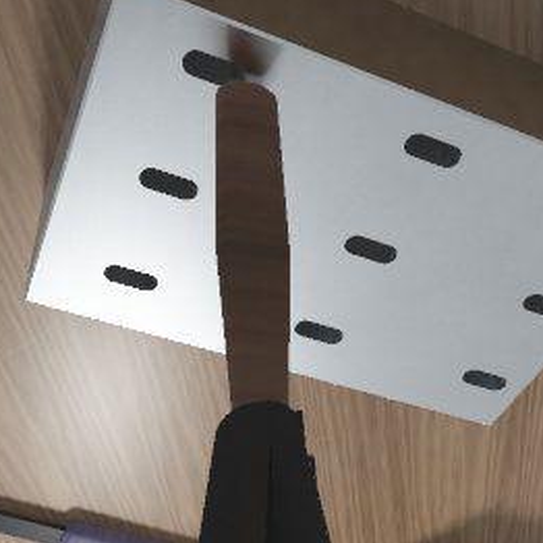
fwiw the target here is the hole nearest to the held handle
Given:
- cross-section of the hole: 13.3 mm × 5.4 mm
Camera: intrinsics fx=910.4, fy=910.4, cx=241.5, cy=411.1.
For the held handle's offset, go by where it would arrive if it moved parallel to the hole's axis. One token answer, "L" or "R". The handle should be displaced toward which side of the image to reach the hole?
L
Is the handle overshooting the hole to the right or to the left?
right
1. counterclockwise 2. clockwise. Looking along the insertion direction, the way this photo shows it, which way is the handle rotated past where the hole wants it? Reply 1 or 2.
1
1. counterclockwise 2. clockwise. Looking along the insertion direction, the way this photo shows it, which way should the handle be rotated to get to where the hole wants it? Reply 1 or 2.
2
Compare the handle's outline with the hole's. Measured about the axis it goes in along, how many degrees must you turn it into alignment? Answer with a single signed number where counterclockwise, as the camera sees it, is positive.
-11 degrees
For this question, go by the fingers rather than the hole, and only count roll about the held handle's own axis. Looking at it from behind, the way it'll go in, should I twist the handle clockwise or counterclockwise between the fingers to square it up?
counterclockwise
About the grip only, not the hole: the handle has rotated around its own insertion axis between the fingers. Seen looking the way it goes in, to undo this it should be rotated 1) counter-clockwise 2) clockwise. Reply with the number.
1
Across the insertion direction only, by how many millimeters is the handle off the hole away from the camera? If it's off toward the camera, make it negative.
+2.9 mm
